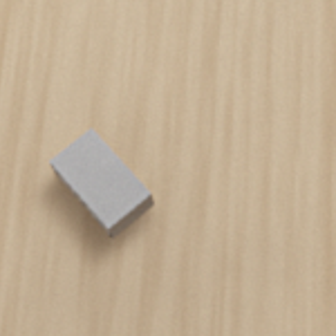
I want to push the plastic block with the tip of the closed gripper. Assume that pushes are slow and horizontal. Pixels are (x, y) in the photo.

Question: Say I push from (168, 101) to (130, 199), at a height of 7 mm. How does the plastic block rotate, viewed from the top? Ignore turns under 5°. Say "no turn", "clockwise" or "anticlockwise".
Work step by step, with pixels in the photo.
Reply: In the photo, it goes mostly down.
The center of mass is at (102, 183).
The push's line passes right of the center of mass.
Pushing down, right of the center of mass, turns it clockwise.
Answer: clockwise
